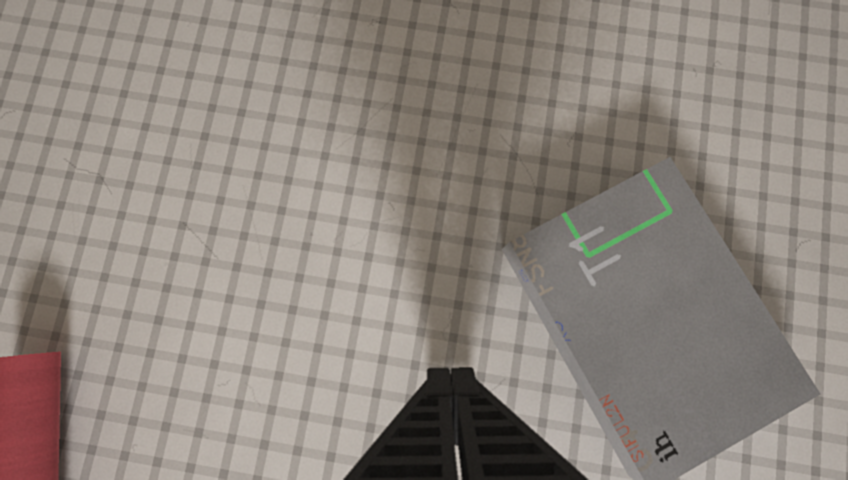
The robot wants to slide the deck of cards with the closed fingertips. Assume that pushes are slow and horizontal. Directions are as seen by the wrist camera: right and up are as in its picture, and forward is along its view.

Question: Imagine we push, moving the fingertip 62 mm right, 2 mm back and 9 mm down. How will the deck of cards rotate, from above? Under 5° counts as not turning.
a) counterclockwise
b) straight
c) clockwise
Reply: a
